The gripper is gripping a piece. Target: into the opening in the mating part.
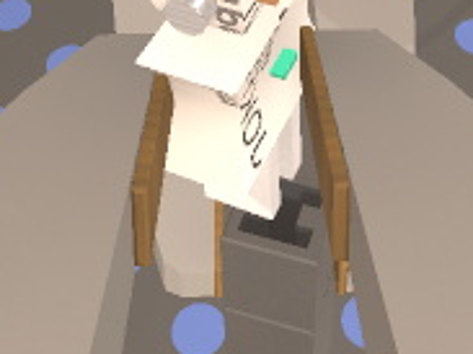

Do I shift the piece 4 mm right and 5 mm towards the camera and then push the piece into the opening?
No. That move goes the wrong way. Swing the piece's back end 2 degrees right, pivoting on its tip. Roll it 7 degrees counterclockwise, as seen from its back end. Move the piece 4 mm right and 5 mm away from the camera. Then push it straight in.
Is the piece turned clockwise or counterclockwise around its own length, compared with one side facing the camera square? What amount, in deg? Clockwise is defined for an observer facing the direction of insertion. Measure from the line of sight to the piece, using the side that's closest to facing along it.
29 degrees clockwise
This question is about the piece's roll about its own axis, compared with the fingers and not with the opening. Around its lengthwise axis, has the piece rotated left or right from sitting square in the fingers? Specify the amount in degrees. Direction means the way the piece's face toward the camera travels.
26 degrees left
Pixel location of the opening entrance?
(282, 210)
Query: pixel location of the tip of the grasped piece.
(254, 181)
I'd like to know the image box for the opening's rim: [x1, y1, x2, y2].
[239, 174, 324, 247]
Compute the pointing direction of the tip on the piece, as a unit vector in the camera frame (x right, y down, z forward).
[0.04, 0.78, 0.62]
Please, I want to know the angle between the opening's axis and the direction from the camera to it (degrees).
36
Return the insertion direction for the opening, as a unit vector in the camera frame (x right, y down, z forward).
[0.00, 0.80, 0.61]
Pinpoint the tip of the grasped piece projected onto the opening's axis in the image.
(283, 151)
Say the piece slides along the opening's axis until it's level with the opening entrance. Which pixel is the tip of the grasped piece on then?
(255, 239)
